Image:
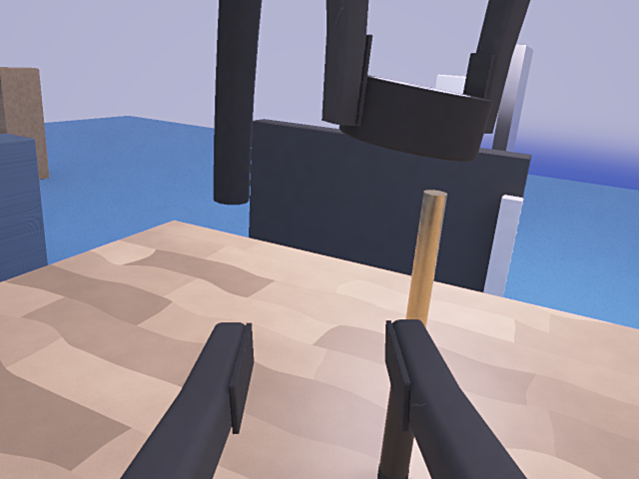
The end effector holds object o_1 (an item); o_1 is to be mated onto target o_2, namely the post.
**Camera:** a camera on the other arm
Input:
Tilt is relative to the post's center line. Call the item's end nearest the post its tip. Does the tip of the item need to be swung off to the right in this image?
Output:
Yes.
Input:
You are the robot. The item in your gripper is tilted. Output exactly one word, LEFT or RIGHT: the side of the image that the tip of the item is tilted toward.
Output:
LEFT
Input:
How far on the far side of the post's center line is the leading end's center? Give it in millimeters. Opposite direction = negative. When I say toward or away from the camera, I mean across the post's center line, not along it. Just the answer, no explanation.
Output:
+16
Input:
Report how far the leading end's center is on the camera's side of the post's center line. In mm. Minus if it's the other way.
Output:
-16
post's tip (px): (435, 192)
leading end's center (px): (406, 143)
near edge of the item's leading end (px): (402, 152)
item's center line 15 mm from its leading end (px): (416, 102)
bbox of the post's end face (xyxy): [423, 189, 447, 195]
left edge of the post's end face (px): (423, 191)
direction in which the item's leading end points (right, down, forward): [-0.19, 0.93, 0.33]
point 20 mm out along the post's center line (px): (444, 134)
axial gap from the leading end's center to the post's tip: 14 mm
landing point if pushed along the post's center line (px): (401, 179)
